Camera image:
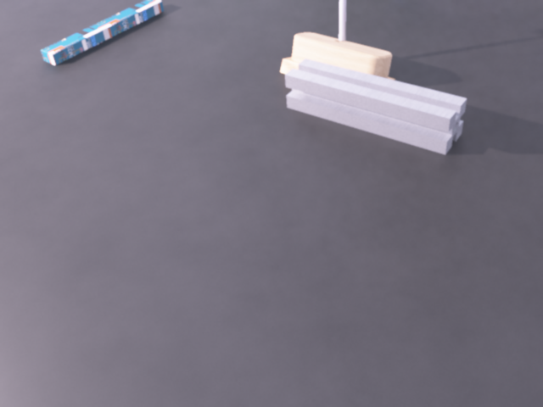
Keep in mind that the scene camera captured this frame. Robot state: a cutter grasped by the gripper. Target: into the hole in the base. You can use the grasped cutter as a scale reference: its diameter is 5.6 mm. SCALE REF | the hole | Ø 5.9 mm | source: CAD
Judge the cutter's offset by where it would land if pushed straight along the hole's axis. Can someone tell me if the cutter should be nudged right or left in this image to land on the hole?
It should be nudged left.

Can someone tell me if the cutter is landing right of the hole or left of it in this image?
It's landing right of it.

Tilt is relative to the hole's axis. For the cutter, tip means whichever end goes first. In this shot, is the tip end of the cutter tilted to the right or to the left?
It's tilted to the right.

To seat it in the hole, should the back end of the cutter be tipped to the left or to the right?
right

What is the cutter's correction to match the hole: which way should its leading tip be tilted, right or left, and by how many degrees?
Left, 8 degrees
